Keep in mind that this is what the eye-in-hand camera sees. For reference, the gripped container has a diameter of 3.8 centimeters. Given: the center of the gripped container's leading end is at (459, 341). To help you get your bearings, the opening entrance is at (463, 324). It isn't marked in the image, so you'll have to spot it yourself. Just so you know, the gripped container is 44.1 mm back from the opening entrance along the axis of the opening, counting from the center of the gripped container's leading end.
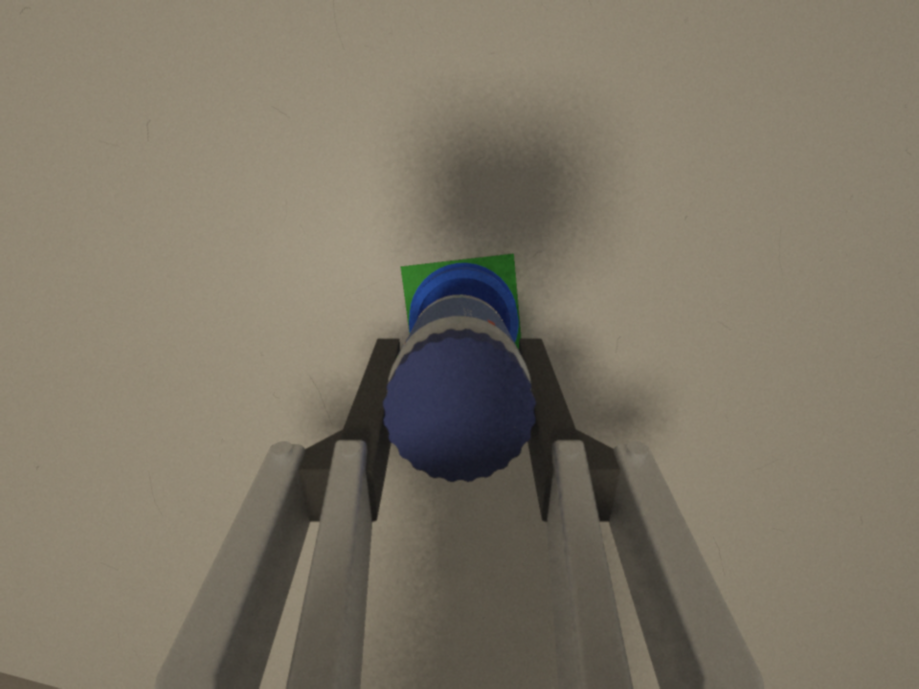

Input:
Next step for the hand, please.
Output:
It's lined up and straight, so slide it straight in.
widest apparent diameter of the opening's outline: 94 px
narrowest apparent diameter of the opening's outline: 92 px
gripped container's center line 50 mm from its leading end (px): (459, 374)
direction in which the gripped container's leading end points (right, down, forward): [0.00, -0.20, 0.98]
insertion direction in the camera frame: [0.00, -0.20, 0.98]
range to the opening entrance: 24.6 cm
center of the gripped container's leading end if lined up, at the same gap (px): (464, 343)
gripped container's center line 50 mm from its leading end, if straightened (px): (459, 374)
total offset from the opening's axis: 1.9 mm
